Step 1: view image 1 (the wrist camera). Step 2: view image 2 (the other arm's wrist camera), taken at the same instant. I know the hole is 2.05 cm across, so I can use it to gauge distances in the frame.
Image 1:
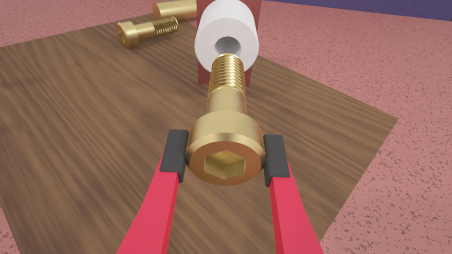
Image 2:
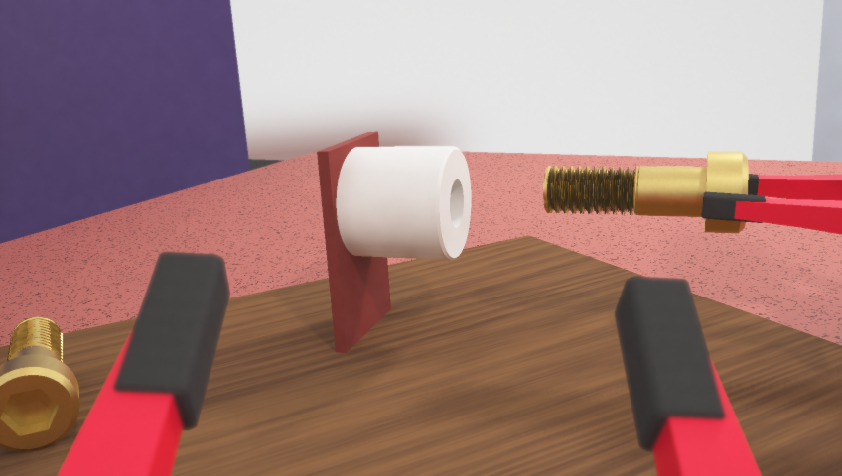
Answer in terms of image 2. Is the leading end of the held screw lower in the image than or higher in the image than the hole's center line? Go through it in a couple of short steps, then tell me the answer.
Tip at (547, 189), hole at (456, 203)
Gap along the axis ≈ 38.5 mm
Pushed straight in, it lands at (456, 188)
Its miss has a component of 15.2 px up in the image
Scale that way ≈ 2.37 px/mm
Offset = 15.2 / 2.37 = 6.4 mm
Answer: higher
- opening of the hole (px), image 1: (227, 49)
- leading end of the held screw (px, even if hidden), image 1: (227, 67)
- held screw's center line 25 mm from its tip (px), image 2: (610, 190)
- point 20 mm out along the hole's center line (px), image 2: (503, 204)
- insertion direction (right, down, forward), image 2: [-0.95, -0.03, 0.32]
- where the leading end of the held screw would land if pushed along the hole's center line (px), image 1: (228, 41)
